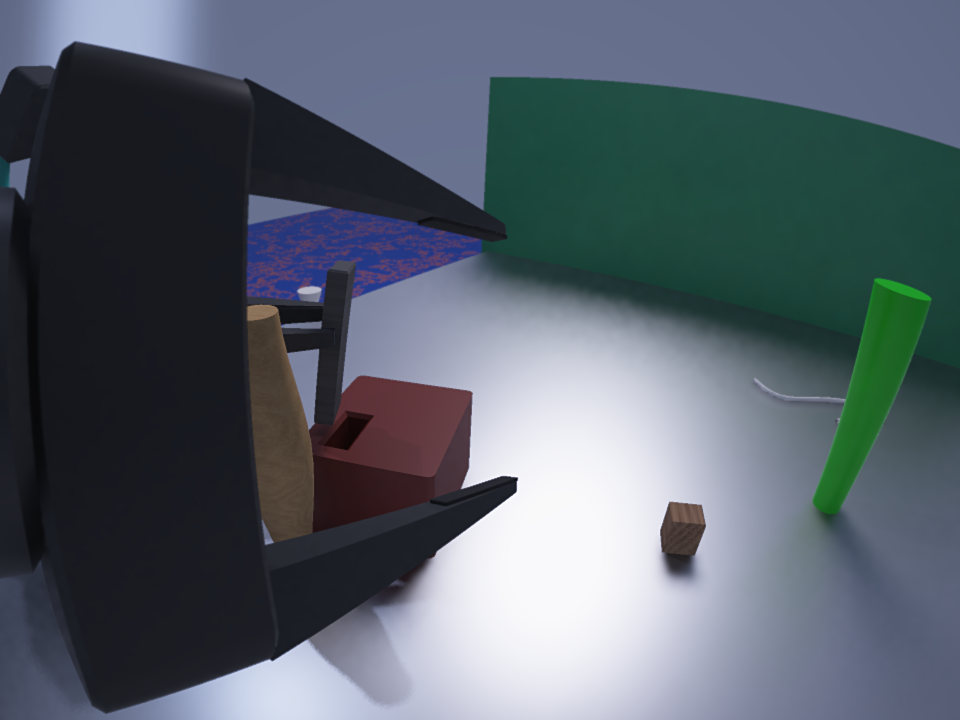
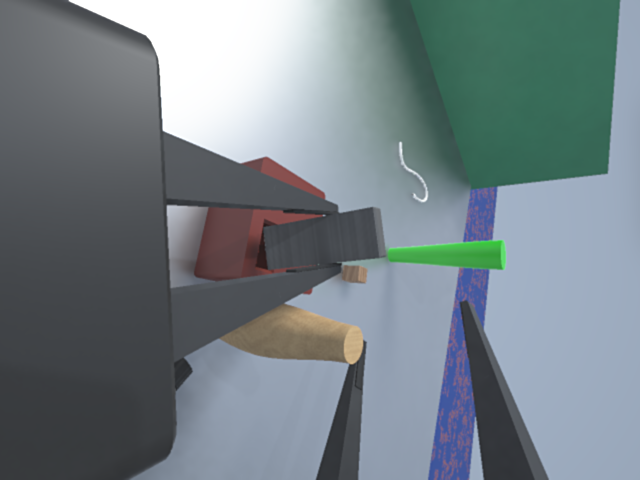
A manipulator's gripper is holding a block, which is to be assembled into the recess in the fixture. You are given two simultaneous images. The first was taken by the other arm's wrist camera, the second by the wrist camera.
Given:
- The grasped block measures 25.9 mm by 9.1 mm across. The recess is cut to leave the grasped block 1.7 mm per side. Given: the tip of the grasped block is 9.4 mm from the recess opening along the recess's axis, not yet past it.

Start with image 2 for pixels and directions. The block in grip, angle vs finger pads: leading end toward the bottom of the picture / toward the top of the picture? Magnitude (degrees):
5° down
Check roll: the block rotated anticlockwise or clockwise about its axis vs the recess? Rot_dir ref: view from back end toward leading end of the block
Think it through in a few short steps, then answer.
Across its leading end, its midline runs from [267, 229] to [271, 267]
Matched to the recess, that would run from [270, 230] to [267, 267]
So it's rolled about 17° anticlockwise
Final answer: Anticlockwise
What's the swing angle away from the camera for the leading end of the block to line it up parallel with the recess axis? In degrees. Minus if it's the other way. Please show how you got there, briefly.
If it were straight, the block would be seen about 44° from end-on
It's seen about 52° from end-on
Its back end leans 52 - 44 = 8° further from the camera, so its leading end points nearer to the camera
Final answer: 8
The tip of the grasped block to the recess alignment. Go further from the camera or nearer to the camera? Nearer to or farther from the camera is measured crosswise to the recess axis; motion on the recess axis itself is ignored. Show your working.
Image 2: leading end at [269, 248], recess at [268, 246]
Image 1: leading end at [327, 413], recess at [346, 429]
Let g be the gap along the axis, d the offset away from image 2's camera, and s the offset downward in image 2
s ≈ 1.1 mm
In image 2 it looks 0.2 mm out along the axis: 0.69 g + 0.72 d = 0.2
In image 1 it looks 8.3 mm out along the axis: 0.85 g - 0.11 d - 0.52 s = 8.3
Solving: g = 9.3 mm, d = -8.7 mm
Final answer: Further
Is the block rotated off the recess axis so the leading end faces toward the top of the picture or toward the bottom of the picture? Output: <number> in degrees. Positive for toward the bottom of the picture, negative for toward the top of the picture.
6
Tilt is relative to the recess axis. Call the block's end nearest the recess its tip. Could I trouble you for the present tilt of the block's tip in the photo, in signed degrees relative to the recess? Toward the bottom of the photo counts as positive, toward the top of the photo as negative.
+6°
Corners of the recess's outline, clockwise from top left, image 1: [347, 412], [369, 416], [346, 447], [322, 442]
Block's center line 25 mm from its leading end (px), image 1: [331, 365]
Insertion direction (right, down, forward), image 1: [-0.05, 0.91, 0.42]
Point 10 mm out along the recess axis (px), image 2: [279, 246]
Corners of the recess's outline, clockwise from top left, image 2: [265, 222], [279, 228], [271, 270], [257, 266]
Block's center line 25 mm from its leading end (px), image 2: [303, 243]
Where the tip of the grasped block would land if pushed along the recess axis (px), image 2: [258, 248]
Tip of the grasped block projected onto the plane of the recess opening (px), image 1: [329, 430]
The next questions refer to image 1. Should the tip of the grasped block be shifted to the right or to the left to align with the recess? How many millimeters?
8.6 mm right
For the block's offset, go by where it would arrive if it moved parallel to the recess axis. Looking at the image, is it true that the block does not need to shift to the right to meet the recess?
No
